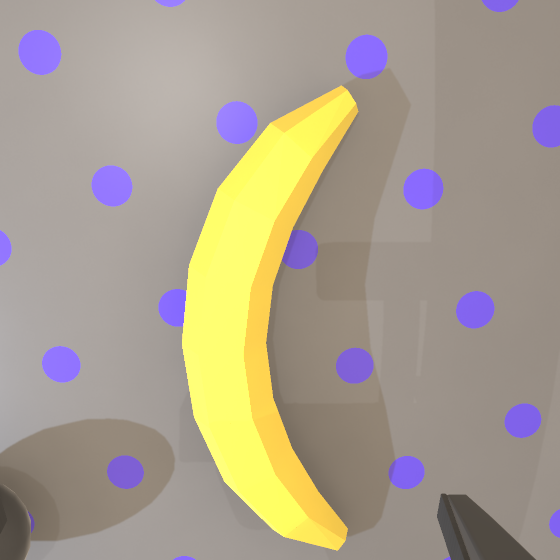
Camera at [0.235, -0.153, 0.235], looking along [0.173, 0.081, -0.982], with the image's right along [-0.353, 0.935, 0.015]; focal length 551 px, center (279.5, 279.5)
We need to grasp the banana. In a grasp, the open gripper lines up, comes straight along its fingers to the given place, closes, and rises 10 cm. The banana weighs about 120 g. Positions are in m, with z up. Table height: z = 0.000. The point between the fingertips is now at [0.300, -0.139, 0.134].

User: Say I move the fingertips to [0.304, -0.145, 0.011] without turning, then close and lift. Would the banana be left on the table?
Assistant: No
